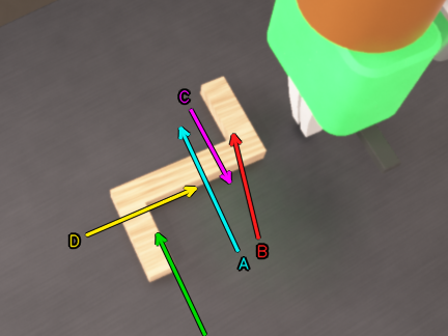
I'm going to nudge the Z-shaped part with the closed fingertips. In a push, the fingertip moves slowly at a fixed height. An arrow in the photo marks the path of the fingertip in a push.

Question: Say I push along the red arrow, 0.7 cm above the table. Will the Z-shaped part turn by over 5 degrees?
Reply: Yes.
